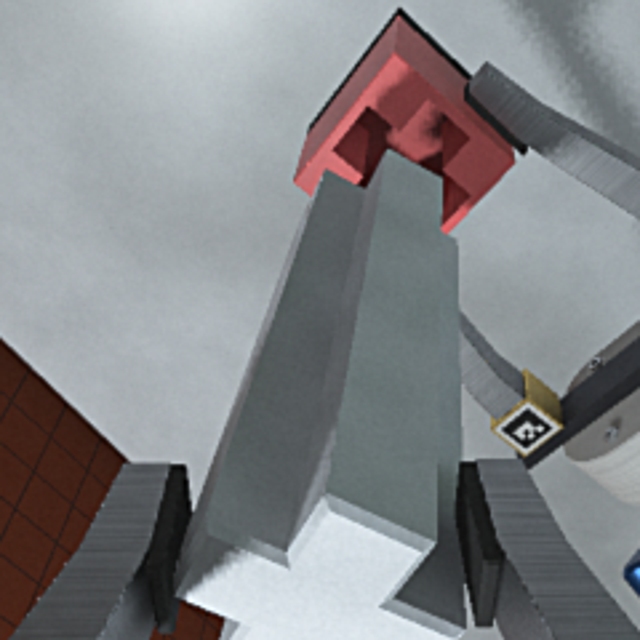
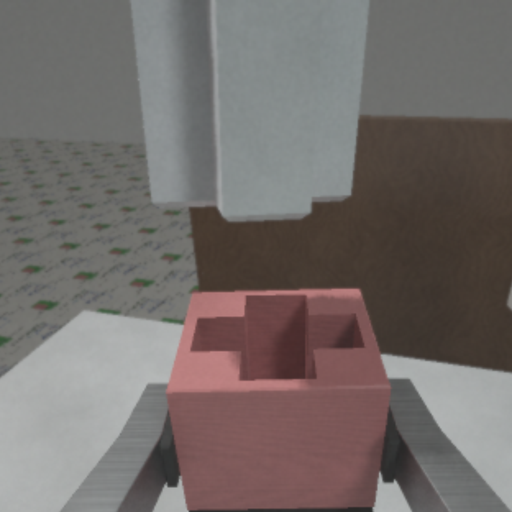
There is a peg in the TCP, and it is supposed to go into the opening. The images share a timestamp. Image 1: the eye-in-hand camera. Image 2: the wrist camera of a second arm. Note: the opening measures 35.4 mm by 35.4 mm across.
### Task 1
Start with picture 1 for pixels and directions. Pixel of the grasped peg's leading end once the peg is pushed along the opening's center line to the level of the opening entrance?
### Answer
(383, 181)
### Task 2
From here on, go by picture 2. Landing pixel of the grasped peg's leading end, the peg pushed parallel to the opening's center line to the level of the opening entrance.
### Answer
(254, 327)
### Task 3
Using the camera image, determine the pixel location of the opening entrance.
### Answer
(276, 331)
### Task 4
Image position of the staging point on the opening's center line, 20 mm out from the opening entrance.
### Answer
(274, 240)
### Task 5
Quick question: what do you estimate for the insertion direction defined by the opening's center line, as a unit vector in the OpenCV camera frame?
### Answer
[0.03, 0.80, 0.59]
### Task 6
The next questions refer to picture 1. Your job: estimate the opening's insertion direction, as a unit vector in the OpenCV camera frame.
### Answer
[0.08, -0.68, 0.73]
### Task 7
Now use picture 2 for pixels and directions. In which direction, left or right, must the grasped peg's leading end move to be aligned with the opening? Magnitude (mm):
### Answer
4.8 mm right
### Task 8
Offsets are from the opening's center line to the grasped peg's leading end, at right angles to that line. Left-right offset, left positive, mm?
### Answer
4.8 mm
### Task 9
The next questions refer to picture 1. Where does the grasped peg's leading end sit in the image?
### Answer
(378, 228)
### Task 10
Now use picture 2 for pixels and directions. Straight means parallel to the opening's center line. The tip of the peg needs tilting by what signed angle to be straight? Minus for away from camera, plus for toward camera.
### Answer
-3°
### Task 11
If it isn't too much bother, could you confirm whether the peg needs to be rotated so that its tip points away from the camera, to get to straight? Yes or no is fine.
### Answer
Yes
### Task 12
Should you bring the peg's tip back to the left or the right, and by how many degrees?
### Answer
The right, 2°
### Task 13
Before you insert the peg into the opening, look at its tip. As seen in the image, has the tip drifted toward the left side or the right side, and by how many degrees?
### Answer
The left side, 2 degrees
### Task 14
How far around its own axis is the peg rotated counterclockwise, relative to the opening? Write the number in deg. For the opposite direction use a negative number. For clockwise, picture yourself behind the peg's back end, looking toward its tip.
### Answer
+12
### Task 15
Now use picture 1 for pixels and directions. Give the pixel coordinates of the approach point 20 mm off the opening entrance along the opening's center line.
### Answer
(400, 206)
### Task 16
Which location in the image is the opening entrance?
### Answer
(402, 173)
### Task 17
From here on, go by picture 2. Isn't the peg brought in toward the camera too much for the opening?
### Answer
No
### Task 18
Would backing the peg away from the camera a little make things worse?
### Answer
Yes
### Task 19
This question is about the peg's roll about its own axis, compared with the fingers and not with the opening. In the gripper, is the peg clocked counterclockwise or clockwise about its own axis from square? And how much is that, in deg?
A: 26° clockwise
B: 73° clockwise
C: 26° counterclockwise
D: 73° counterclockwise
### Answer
A
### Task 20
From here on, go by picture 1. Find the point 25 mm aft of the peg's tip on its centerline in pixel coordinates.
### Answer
(371, 272)
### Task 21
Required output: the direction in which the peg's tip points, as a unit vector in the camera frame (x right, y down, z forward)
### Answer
[0.10, -0.63, 0.77]
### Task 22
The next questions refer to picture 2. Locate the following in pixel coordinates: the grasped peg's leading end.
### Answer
(247, 196)
